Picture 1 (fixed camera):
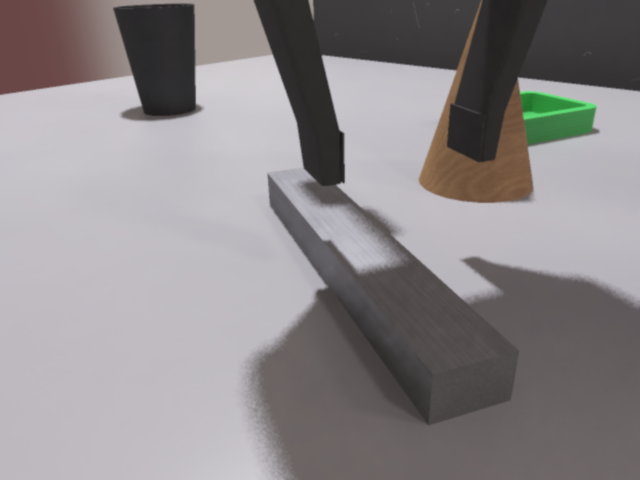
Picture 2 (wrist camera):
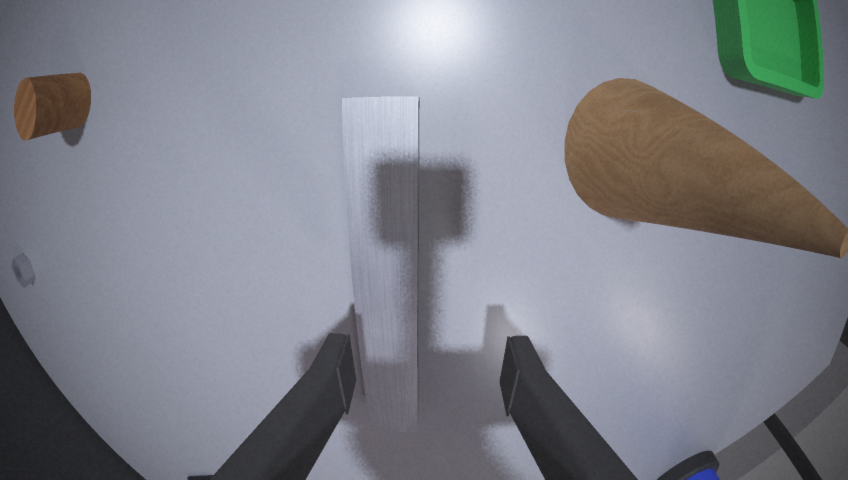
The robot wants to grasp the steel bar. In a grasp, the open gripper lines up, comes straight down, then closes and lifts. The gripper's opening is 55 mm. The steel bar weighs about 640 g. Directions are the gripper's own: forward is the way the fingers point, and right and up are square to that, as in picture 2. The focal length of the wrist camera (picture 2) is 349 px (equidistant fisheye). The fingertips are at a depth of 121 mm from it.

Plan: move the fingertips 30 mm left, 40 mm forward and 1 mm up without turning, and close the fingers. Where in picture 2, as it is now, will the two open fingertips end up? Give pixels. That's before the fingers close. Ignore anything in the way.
[308, 297] and [423, 300]

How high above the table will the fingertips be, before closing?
5 mm

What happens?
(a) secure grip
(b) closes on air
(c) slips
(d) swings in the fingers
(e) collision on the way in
a
